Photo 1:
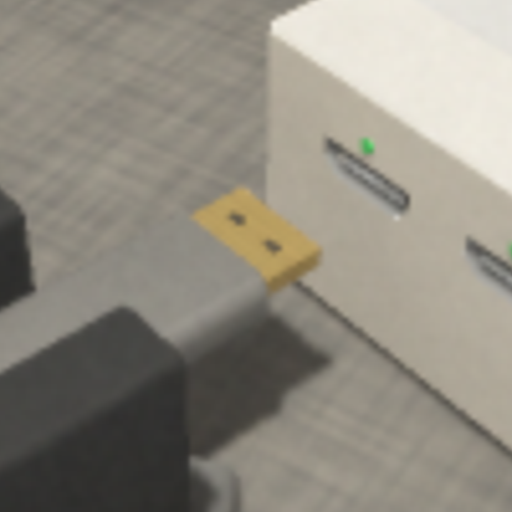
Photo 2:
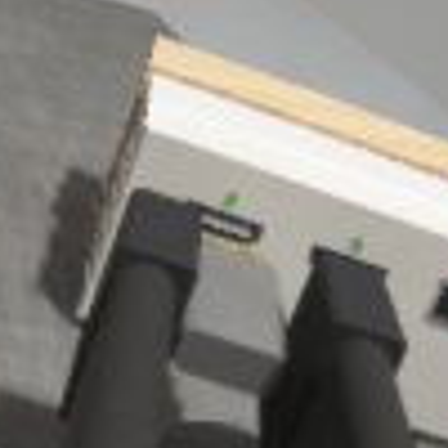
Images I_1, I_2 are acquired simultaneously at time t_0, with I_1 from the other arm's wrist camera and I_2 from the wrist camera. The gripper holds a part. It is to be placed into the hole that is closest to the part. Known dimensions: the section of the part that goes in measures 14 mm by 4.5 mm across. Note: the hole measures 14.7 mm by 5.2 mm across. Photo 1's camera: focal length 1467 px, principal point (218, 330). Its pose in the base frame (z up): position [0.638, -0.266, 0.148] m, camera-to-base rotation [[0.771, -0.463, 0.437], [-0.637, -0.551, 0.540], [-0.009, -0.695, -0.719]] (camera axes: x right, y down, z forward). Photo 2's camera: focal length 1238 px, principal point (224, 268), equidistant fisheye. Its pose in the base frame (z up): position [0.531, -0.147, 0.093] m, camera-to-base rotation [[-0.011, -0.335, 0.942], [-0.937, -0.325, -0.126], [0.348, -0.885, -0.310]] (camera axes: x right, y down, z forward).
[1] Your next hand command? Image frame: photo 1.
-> It's lined up and straight, so guide it straight in.
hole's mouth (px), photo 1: (365, 180)
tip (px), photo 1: (281, 230)
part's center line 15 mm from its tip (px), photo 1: (182, 288)
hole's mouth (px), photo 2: (220, 225)
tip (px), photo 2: (222, 251)
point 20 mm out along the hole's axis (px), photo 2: (221, 263)
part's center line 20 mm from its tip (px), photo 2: (224, 294)
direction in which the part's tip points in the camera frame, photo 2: [-0.02, -0.34, 0.94]
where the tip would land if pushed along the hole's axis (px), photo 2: (221, 226)
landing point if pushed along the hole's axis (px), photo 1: (366, 181)
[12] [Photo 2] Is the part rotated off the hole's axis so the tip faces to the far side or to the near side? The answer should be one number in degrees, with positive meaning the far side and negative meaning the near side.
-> 0
